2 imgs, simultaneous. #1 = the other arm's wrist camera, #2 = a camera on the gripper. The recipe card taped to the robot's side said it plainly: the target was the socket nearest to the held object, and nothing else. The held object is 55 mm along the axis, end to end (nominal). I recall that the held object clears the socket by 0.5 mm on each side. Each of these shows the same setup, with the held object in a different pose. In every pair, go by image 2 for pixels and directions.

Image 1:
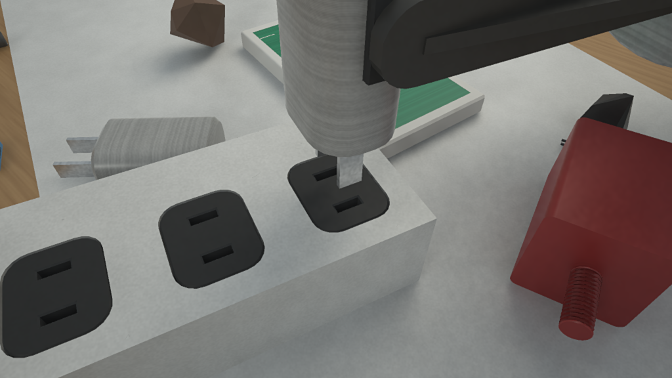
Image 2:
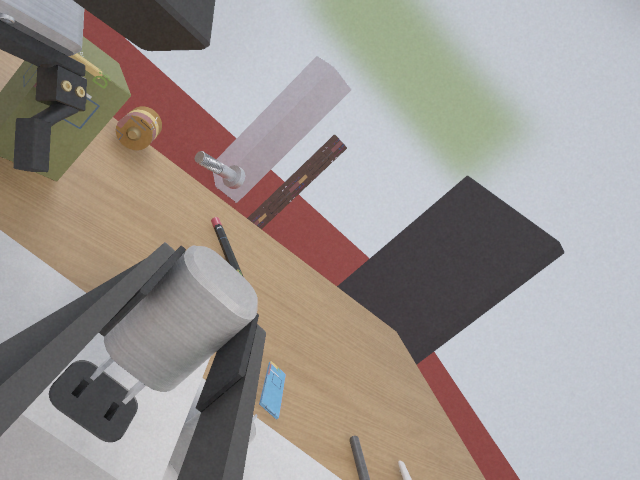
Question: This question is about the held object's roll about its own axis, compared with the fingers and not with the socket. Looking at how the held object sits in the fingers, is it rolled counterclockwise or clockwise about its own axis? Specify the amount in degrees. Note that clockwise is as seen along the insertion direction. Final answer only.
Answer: 0.0 degrees

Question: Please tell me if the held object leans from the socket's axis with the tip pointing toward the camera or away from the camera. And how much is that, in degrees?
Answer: 0.0 degrees

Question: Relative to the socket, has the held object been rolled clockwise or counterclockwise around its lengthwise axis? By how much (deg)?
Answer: 0.0 degrees

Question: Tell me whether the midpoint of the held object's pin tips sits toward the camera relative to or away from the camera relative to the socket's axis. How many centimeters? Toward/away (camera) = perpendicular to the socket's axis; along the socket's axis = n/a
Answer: 0.00 cm
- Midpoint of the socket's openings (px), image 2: [97, 399]

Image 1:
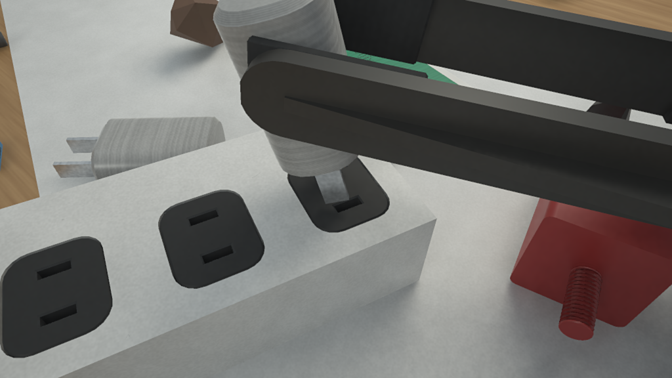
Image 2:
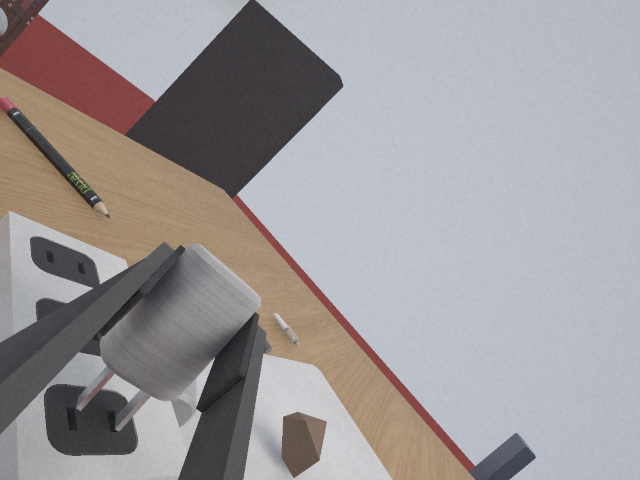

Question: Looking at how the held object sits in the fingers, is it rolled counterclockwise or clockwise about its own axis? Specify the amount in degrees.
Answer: Counterclockwise, 11.2 degrees

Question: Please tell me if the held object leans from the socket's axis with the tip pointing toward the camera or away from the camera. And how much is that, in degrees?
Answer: Toward, 14.2 degrees

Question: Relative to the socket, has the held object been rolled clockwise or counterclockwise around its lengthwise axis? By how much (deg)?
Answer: Clockwise, 26.1 degrees

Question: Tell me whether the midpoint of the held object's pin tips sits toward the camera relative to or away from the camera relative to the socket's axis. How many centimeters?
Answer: 0.00 cm
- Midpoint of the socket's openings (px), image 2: [93, 419]

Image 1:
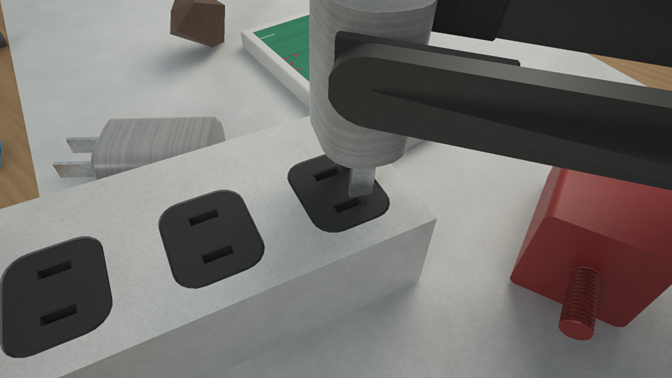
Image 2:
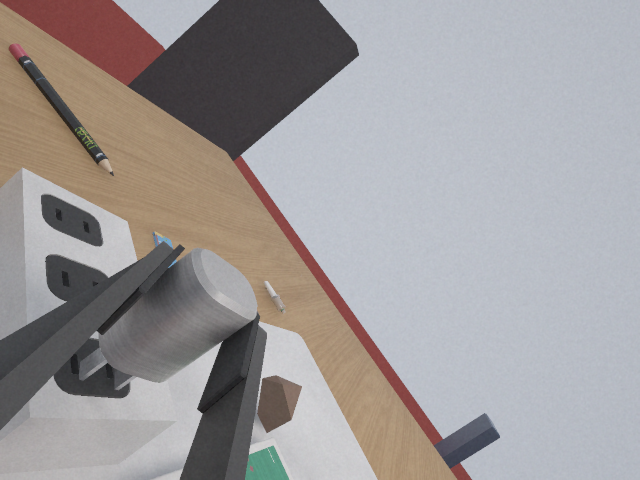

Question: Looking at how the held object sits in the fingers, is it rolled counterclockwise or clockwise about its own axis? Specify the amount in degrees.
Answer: Counterclockwise, 30.8 degrees

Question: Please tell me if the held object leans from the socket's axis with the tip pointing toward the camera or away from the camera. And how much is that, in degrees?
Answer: Away, 1.0 degrees

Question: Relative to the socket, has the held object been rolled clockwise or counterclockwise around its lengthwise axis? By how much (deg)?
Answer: Clockwise, 9.4 degrees

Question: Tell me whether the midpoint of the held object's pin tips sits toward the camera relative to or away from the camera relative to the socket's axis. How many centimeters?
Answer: Toward, 0.28 cm
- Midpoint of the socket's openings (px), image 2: [93, 365]

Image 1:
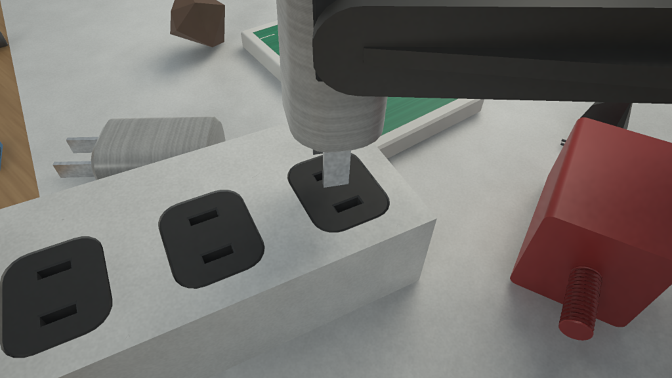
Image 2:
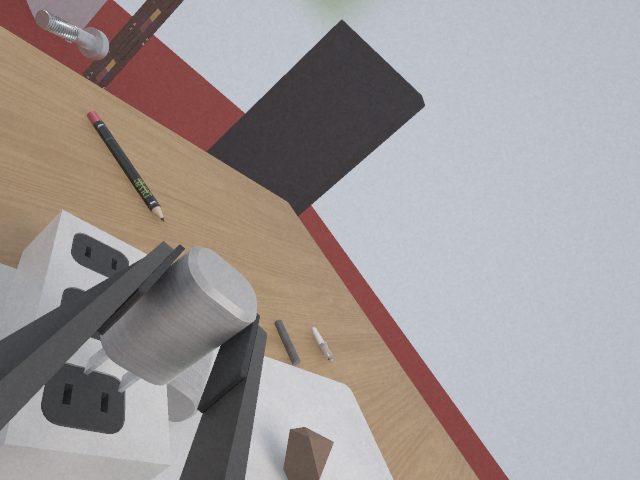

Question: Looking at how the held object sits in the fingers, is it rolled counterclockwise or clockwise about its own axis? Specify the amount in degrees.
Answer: Counterclockwise, 15.0 degrees

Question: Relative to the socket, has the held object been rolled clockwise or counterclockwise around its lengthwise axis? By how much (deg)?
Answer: Clockwise, 13.0 degrees

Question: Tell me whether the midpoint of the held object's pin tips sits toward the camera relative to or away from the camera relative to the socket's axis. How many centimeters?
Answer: Away, 0.19 cm
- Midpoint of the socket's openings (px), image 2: [87, 397]
